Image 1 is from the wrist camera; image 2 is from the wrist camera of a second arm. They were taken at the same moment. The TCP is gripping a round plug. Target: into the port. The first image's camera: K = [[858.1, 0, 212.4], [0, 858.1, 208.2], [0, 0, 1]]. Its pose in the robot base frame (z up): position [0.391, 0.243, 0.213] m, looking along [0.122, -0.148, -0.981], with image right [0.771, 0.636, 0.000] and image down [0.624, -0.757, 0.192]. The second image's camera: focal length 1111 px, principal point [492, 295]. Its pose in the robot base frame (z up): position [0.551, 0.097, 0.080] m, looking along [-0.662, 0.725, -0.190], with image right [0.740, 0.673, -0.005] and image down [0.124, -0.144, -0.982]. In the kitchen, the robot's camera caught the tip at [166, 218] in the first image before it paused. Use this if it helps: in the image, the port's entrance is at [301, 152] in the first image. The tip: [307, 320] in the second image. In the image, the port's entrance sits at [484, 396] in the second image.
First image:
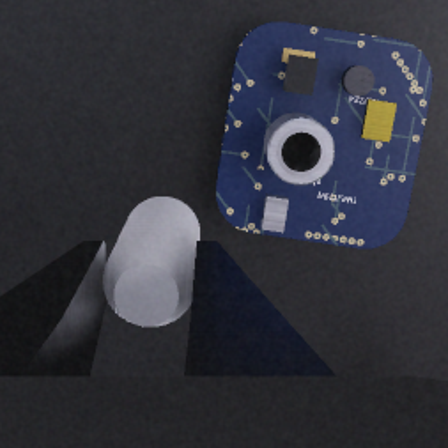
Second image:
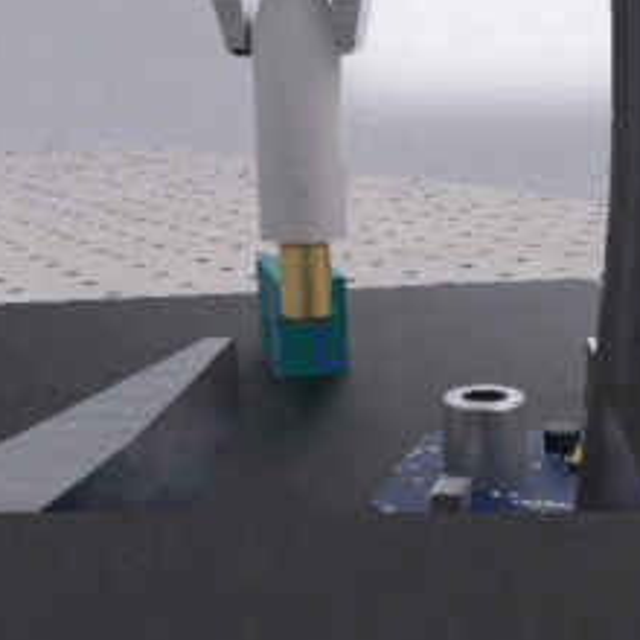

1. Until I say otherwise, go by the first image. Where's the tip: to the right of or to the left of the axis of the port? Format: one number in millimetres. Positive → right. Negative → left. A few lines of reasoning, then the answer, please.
Tip at [166, 218], port at [301, 152]
Gap along the axis ≈ 16.2 mm
Pushed straight in, it lands at [170, 203]
Its miss has a component of 130.6 px left
Scale that way ≈ 4.51 px/mm
Offset = 130.6 / 4.51 = 29.0 mm
=> -29.0
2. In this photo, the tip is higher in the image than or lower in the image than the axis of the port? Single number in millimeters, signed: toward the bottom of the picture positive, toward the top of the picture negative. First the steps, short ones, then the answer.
Tip at [166, 218], port at [301, 152]
Gap along the axis ≈ 16.2 mm
Pushed straight in, it lands at [170, 203]
Its miss has a component of 51.4 px toward the bottom of the picture
Scale that way ≈ 4.46 px/mm
Offset = 51.4 / 4.46 = 11.5 mm
=> 11.5
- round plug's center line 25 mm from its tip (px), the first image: [159, 247]
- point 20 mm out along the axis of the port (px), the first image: [311, 165]
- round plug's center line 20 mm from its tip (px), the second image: [302, 200]
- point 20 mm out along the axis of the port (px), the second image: [483, 286]
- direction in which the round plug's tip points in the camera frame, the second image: [0.01, 0.98, 0.19]
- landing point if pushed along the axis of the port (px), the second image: [310, 413]
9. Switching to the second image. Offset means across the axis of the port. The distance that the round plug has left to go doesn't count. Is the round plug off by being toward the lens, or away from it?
Toward the lens, 7.5 mm.
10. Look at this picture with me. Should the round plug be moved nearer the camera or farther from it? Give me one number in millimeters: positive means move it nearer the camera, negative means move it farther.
-7.5 mm
